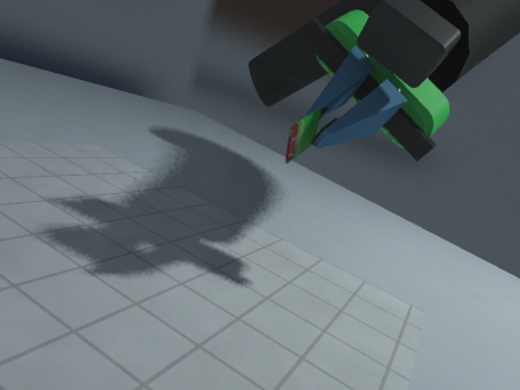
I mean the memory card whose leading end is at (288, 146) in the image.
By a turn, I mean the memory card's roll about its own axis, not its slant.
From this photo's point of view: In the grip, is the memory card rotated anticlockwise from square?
yes

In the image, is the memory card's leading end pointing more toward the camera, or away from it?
toward

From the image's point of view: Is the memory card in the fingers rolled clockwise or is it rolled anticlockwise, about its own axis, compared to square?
anticlockwise

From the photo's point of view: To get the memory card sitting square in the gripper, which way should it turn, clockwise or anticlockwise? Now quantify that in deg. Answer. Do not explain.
26.0° clockwise
